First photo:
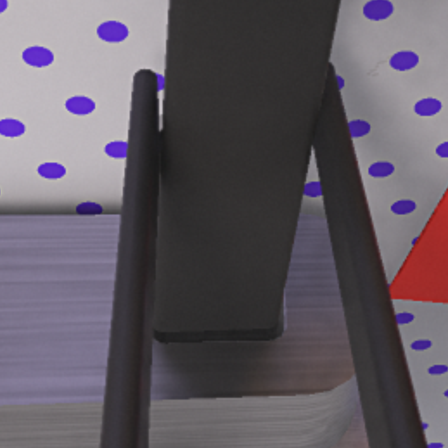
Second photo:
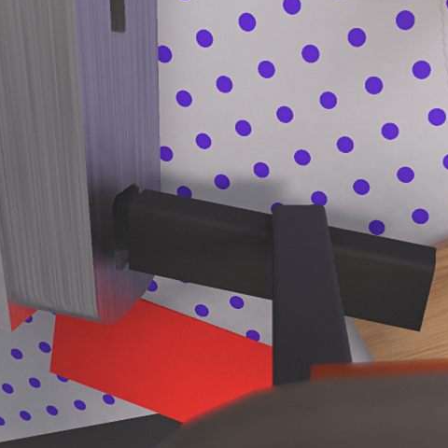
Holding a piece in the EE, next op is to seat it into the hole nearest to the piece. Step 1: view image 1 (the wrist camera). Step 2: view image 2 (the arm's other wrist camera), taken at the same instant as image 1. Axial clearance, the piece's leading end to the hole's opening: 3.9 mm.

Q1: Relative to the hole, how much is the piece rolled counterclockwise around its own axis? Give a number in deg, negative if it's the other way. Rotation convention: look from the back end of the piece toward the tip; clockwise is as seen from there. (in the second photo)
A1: 2

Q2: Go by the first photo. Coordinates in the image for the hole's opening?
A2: [218, 306]

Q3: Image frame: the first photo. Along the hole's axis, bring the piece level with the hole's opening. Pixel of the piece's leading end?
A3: [214, 312]

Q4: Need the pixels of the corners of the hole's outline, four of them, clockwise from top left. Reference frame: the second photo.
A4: [112, 199], [138, 180], [140, 252], [116, 274]

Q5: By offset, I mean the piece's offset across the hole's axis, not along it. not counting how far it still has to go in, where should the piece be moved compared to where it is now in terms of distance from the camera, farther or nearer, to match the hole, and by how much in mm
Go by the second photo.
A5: farther, 1 mm

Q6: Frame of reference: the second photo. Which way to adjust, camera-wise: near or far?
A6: Far.

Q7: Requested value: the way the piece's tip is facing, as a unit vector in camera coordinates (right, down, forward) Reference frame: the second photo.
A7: [-0.98, -0.19, 0.07]

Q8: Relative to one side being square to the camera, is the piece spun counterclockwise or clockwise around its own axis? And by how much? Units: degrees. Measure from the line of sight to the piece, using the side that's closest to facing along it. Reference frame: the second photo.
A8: counterclockwise, 35°

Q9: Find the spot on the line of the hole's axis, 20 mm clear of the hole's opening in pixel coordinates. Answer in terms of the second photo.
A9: [194, 239]

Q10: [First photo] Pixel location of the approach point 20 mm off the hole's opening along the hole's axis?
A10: [221, 243]

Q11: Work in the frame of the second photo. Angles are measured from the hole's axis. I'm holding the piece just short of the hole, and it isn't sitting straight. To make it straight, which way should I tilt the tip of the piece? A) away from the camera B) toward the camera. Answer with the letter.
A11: A

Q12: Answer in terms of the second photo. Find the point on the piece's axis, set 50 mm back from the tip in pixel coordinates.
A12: [311, 265]

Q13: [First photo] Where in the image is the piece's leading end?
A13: [215, 300]

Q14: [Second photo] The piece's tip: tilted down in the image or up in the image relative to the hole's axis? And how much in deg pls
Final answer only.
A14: up, 1°

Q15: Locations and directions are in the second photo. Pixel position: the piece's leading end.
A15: [138, 229]

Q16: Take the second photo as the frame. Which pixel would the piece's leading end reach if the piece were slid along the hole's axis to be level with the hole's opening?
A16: [125, 227]

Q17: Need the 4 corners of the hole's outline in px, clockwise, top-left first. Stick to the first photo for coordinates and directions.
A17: [153, 275], [282, 273], [285, 338], [149, 342]

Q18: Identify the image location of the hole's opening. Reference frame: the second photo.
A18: [127, 227]
